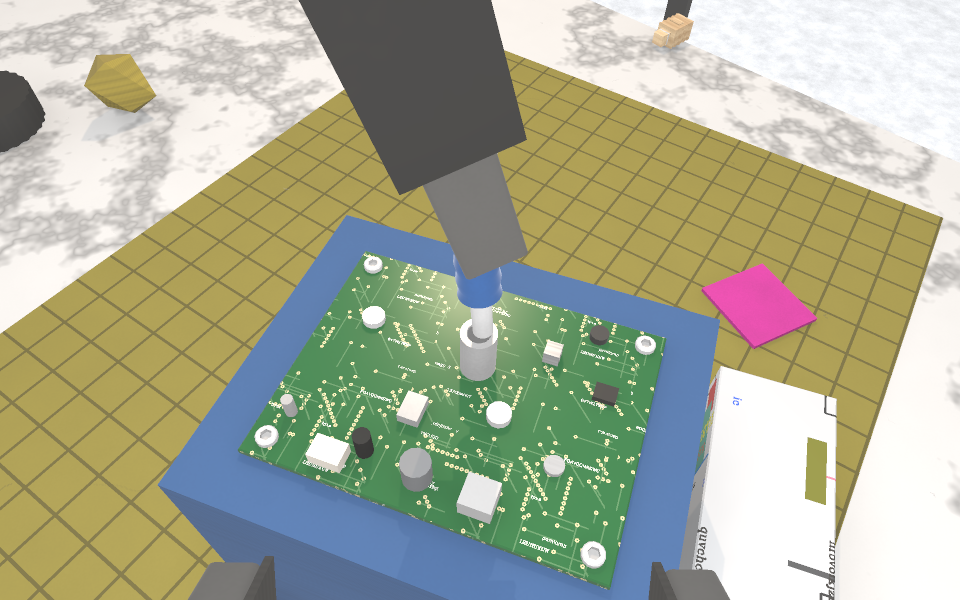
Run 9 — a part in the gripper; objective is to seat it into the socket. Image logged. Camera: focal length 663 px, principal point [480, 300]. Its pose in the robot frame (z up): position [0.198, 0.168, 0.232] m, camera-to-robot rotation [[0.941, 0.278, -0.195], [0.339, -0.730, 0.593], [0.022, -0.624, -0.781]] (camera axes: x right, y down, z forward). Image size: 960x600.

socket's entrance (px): [478, 333]
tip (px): [483, 330]
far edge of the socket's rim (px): [479, 323]
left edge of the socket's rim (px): [467, 332]
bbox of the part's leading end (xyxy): [472, 323, 493, 338]
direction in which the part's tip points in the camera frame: [0.06, 0.69, 0.72]
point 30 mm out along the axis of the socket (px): [481, 255]
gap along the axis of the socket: 0.5 mm
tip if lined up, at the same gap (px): [478, 332]
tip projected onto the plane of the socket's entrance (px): [483, 332]

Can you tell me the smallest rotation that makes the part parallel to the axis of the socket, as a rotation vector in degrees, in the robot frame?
[3, 6, 0]

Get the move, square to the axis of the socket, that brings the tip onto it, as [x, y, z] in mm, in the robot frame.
[-0.9, -0.7, 0.0]

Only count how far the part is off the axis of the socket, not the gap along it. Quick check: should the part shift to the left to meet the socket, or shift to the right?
It should shift to the left.

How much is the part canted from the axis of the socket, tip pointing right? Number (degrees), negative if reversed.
5

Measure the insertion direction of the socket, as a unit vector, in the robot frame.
[0.00, 0.00, -1.00]

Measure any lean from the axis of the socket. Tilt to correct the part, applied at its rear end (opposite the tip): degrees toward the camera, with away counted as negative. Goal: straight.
5°

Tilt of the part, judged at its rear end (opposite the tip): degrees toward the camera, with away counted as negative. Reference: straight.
-5°

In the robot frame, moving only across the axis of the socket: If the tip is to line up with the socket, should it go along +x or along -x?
-x

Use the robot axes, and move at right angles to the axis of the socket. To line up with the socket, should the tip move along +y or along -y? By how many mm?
-y, 0.7 mm
